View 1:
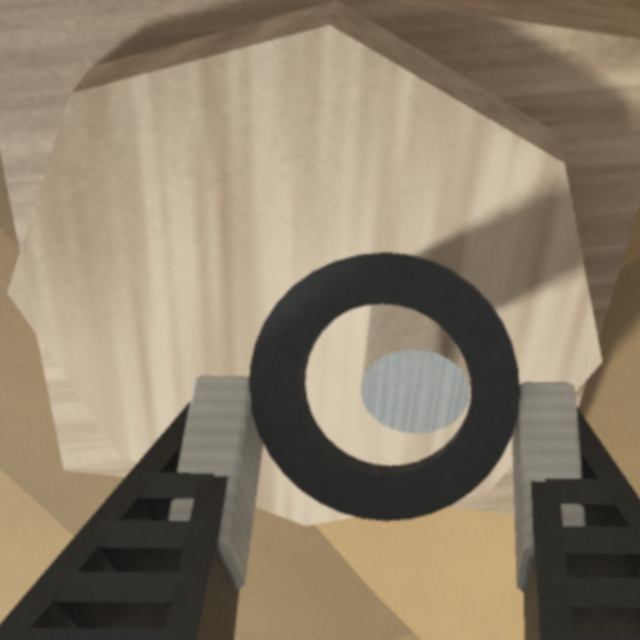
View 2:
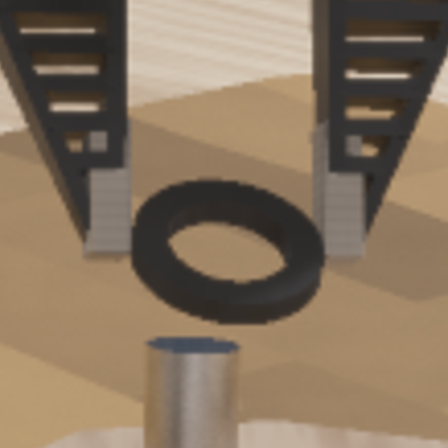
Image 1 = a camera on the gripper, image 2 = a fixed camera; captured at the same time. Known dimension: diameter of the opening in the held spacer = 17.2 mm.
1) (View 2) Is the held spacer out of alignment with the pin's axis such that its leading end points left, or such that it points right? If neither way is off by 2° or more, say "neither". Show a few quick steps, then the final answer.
Leading end at (224, 263)
10 mm back along its center line: (235, 207)
If it were straight, that would be at (227, 191)
The difference has a component of 8.7 px right
At about 7.24 px/mm, that's 8.7 / 7.24 = 1.2 mm
Its rear end leans asin(1.2 / 10) = 7° that way, so its leading end points left
Final answer: Left
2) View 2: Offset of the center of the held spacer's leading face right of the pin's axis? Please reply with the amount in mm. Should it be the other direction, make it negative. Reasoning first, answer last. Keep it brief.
Leading end at (224, 263), pin at (193, 345)
Gap along the axis ≈ 13.9 mm
Pushed straight on, it lands at (221, 362)
Its miss has a component of 28.4 px right
Scale that way ≈ 7.13 px/mm
Offset = 28.4 / 7.13 = 4.0 mm
Final answer: 4.0
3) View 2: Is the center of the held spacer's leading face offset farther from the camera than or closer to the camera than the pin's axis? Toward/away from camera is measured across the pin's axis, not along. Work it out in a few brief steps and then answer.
View 2: leading end at (224, 263), pin at (193, 345)
View 1: leading end at (388, 384), pin at (415, 393)
Let g be the gap along the axis, d the offset away from view 2's camera, and s the offset to the right in view 2
s ≈ 4.0 mm
In view 2 it looks 11.4 mm out along the axis: 0.98 g + 0.19 d = 11.4
In view 1 it looks -0.7 mm out along the axis: 0.64 g + 0.77 d - 0.07 s = -0.7
Solving: g = 14.0 mm, d = -12.2 mm
Final answer: Closer
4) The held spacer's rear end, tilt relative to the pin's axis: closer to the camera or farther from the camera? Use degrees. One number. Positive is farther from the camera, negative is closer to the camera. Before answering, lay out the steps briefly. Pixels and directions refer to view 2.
If it were straight, the held spacer would be seen about 80° from end-on
It's seen about 52° from end-on
Its rear end leans 80 - 52 = 28° closer to the camera, so its leading end points farther from the camera
Final answer: -28
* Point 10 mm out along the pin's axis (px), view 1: (412, 448)
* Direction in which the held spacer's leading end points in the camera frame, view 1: [0.02, -0.23, 0.97]
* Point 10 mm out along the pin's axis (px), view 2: (196, 275)
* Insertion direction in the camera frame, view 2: [-0.03, 1.00, 0.03]
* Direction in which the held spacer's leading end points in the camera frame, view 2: [-0.11, 0.85, 0.51]
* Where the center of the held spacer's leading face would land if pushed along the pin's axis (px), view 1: (395, 308)
